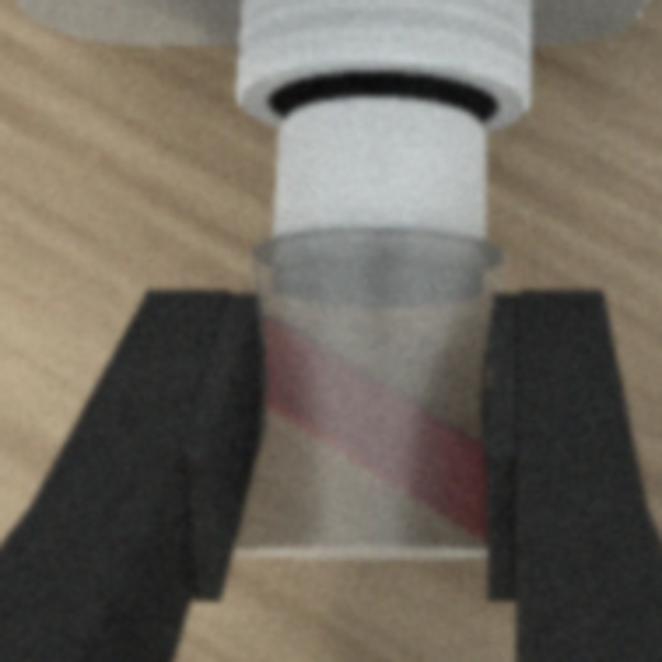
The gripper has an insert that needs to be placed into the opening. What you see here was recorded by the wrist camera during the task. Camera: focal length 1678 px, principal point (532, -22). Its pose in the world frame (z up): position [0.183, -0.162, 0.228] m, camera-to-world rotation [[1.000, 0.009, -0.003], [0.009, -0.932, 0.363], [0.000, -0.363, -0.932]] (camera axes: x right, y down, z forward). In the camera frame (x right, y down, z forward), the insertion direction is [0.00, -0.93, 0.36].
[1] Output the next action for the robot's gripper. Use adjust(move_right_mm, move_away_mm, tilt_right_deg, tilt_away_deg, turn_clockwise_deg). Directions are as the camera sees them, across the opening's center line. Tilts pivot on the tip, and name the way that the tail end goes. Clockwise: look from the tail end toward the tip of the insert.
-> adjust(0.0, 0.0, 0, 0, 0)

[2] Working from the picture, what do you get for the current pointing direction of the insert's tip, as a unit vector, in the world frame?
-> [-0.01, 1.00, 0.00]

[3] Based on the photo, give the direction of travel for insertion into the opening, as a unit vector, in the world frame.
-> [-0.01, 1.00, 0.00]

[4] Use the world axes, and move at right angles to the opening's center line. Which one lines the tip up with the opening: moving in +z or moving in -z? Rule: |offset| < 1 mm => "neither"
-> neither
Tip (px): (383, 126)
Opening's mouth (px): (383, 105)
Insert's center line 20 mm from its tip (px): (375, 343)
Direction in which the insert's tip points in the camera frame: [0.00, -0.93, 0.36]
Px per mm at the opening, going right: 10.7
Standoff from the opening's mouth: 2 mm
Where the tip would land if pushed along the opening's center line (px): (383, 105)
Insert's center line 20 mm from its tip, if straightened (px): (375, 343)
